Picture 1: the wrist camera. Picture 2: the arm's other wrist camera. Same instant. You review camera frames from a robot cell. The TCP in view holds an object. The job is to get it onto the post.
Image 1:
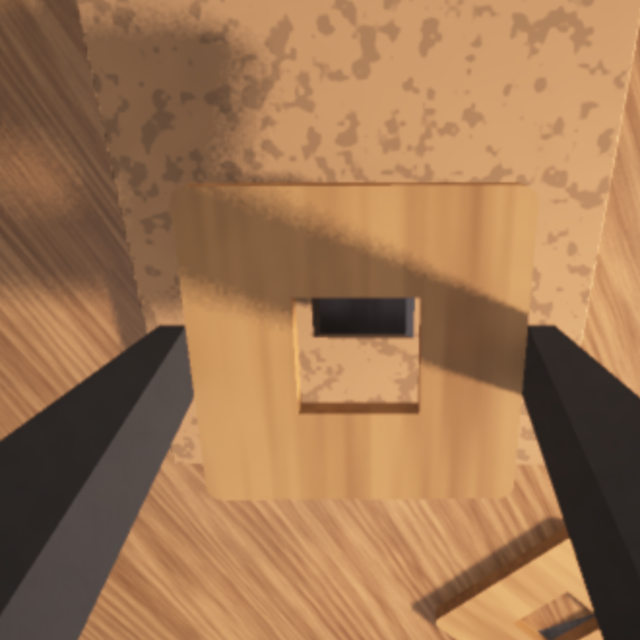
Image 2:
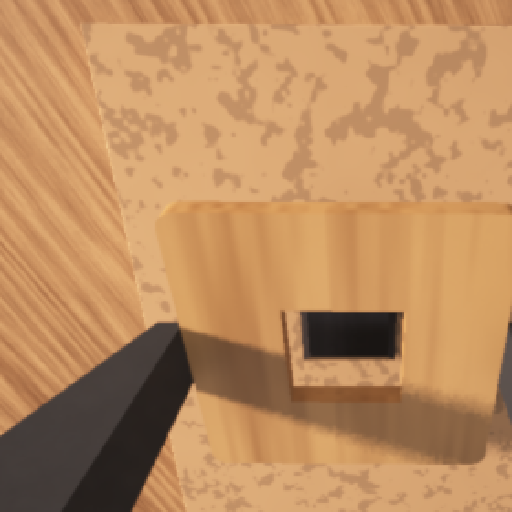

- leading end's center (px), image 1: (358, 348)
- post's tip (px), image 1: (362, 295)
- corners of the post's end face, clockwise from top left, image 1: (316, 253), (407, 254), (405, 334), (320, 334)
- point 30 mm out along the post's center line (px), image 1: (354, 381)
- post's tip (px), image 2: (348, 322)
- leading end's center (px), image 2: (345, 344)
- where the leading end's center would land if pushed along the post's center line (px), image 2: (348, 308)
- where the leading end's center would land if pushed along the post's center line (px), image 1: (361, 311)
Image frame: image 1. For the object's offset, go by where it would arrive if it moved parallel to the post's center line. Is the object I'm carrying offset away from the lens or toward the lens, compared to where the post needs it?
It's offset away from the lens.
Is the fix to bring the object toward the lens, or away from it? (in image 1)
Toward the lens, 3.2 mm.
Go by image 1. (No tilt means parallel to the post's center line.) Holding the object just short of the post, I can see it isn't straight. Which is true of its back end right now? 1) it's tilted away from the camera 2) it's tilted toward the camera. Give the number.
2
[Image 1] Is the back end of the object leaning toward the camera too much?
Yes
